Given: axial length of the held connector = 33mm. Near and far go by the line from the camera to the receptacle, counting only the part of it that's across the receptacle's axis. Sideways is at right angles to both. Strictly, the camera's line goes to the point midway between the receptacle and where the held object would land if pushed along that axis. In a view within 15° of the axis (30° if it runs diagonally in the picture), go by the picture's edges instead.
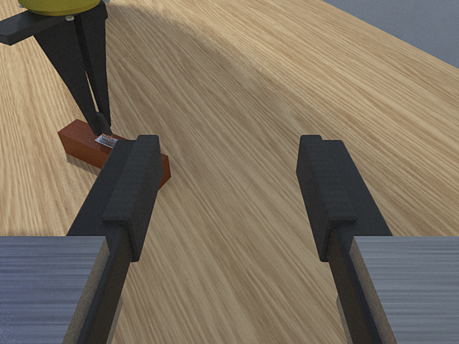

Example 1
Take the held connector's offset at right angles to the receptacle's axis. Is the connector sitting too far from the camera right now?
Yes
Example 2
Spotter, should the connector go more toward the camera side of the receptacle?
Yes
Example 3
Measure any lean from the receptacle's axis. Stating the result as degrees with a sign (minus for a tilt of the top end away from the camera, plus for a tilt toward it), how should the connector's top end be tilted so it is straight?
-5.9°
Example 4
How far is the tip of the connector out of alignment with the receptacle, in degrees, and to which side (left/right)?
8.5 degrees, right
